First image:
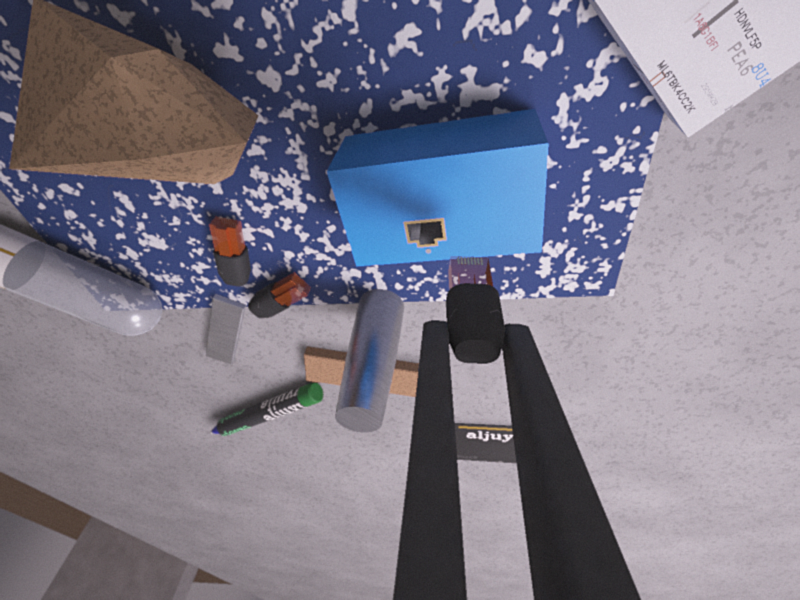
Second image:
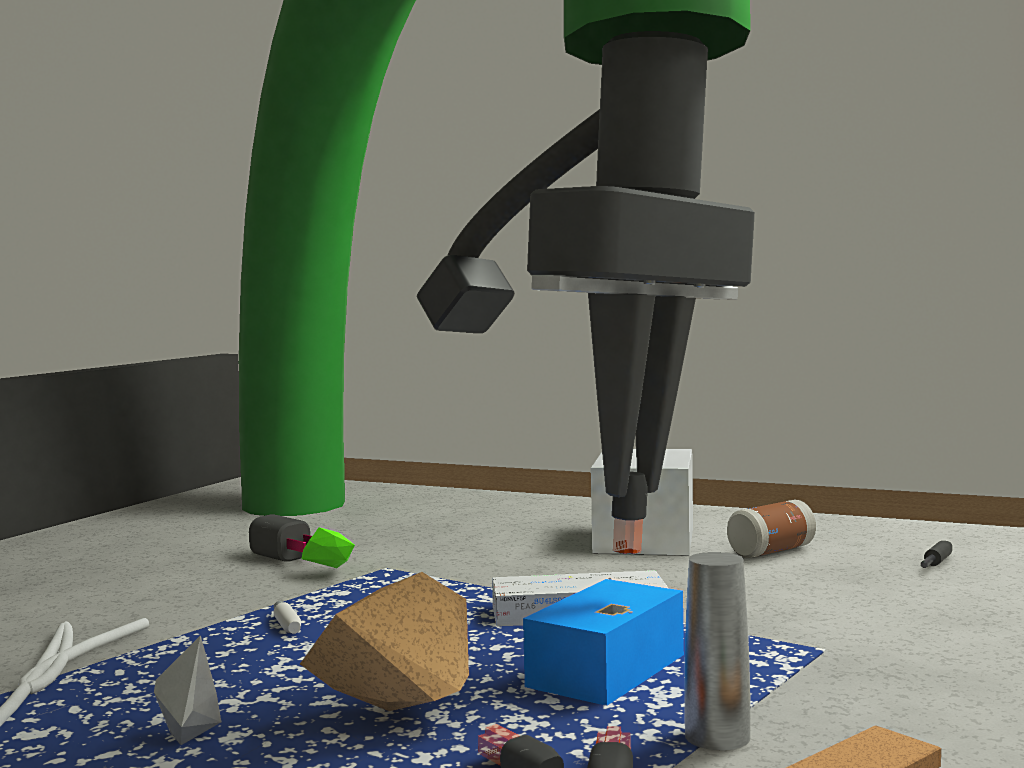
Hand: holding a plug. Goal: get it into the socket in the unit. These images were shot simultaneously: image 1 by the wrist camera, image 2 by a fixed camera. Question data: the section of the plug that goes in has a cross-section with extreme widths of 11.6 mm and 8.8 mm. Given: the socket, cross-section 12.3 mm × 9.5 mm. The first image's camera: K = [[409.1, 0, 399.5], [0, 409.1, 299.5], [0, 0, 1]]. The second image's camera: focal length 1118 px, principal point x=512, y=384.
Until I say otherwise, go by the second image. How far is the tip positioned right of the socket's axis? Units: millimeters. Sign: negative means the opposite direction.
6.7

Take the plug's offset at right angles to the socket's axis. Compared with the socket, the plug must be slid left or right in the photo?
Left

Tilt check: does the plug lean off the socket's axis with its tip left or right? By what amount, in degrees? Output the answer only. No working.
Left, 4°

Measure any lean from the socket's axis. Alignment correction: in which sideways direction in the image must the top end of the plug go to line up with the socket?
Left

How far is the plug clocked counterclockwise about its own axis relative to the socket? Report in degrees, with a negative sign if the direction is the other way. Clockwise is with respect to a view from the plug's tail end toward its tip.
-11

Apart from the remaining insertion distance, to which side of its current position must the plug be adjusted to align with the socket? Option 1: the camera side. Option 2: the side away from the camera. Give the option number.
1

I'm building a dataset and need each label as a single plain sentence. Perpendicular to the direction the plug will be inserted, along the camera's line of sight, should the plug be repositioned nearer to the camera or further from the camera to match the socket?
It should be repositioned nearer to the camera.
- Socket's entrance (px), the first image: x=425, y=231
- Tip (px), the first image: x=468, y=264
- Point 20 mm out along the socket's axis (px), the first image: x=421, y=265
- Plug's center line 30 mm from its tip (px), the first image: x=476, y=339
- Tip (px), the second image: x=627, y=551
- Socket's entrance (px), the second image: x=612, y=609
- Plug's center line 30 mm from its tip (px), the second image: x=630, y=483
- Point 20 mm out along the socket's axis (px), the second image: x=611, y=563
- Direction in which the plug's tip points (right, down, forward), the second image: [-0.04, 1.00, 0.08]
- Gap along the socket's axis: 22.1 mm
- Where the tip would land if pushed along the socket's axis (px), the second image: x=627, y=600
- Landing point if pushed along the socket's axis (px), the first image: x=467, y=225

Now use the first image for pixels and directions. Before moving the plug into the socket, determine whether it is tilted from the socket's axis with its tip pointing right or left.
Left

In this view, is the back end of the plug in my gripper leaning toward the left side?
No
